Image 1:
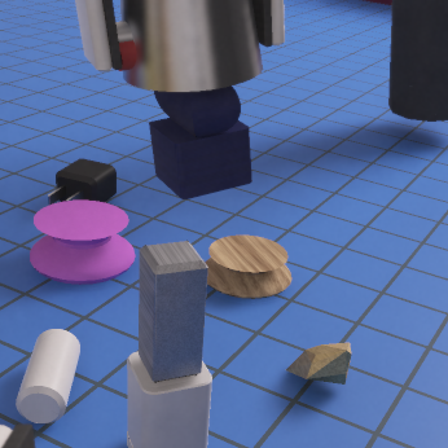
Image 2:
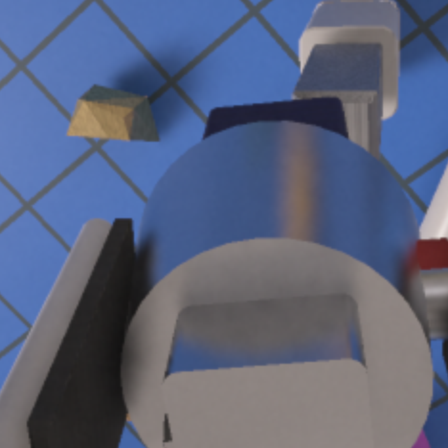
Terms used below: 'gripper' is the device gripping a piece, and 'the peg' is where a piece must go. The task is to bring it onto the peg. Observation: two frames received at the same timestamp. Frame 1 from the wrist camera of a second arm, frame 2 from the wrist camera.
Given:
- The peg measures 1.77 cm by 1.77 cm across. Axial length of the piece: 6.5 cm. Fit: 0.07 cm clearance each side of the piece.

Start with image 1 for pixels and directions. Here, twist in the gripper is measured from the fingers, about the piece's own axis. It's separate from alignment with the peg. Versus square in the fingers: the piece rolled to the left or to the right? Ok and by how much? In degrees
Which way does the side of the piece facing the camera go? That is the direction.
6° right
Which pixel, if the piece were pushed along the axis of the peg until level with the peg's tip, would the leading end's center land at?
[198, 256]
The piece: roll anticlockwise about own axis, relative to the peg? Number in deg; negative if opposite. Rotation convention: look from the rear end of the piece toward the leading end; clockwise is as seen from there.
3
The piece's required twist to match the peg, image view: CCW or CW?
CW
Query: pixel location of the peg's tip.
[173, 252]
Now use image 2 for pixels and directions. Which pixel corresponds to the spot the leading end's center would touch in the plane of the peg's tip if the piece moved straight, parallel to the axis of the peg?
[300, 113]
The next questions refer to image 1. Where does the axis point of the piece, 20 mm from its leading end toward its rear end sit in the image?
[196, 113]
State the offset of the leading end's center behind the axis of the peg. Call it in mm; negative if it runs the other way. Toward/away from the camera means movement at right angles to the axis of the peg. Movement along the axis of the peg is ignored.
-2.0
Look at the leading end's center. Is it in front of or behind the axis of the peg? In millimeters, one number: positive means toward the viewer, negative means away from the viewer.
2.0
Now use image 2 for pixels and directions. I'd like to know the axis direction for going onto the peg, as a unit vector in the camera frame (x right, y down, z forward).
[0.16, -0.31, 0.94]
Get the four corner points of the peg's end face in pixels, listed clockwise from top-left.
[295, 99], [372, 98], [373, 170], [298, 169]
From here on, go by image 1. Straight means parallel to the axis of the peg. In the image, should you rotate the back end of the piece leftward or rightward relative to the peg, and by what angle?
Rightward, 8°
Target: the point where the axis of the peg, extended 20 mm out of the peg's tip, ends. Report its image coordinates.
[175, 194]
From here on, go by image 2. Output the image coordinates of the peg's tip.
[334, 134]
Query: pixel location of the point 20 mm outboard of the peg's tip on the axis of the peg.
[325, 173]
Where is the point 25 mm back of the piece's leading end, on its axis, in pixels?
[279, 236]
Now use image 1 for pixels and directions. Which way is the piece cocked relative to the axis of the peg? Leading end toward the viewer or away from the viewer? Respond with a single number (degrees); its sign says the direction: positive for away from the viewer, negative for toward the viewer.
0
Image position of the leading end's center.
[203, 178]
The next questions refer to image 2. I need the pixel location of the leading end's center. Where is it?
[281, 162]
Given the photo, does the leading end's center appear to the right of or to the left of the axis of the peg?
left
